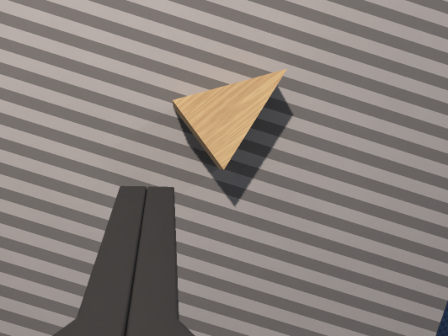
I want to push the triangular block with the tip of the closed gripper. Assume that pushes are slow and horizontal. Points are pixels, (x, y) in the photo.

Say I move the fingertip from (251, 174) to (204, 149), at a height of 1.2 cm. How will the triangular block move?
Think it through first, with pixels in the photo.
In the photo, it goes mostly left.
The center of mass is at (224, 116).
The push's line passes below the center of mass.
Pushing left, below the center of mass, turns it clockwise.
Answer: It slides, and turns clockwise by about 35° (seen from above).
